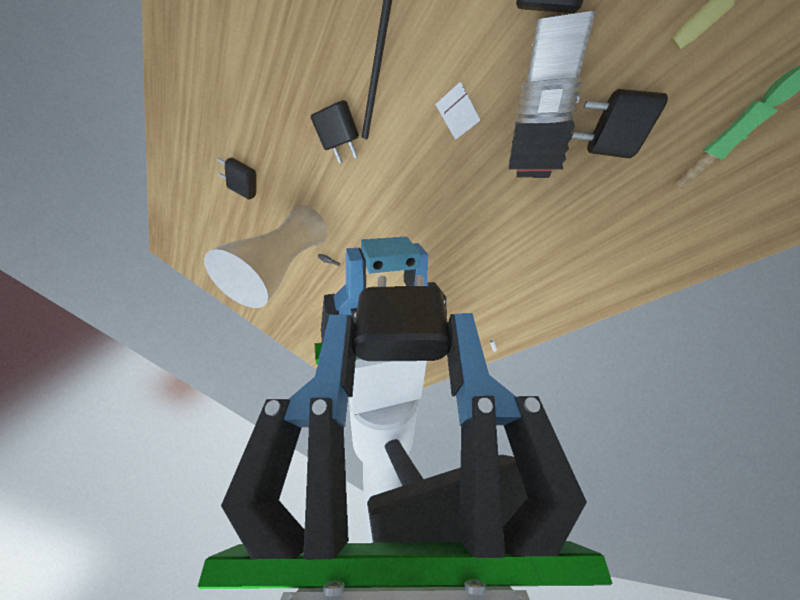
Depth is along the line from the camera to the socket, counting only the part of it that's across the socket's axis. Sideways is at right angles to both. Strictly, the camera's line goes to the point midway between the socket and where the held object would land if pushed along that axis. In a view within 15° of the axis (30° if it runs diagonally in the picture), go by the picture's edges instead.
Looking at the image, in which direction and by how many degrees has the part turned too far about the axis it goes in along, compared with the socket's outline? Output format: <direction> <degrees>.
counterclockwise 5

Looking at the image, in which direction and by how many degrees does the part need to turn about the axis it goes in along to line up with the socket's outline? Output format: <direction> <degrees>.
clockwise 5

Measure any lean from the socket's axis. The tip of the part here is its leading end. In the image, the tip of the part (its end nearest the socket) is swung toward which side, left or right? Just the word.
right

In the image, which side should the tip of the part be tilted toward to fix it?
Left

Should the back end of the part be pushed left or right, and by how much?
Right, 17°
